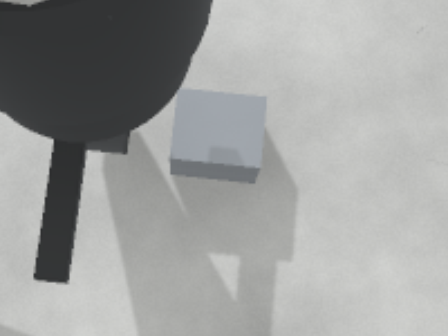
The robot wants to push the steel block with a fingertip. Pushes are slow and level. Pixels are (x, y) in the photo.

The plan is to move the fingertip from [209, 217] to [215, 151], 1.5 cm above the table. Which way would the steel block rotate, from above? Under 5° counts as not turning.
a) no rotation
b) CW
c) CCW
a
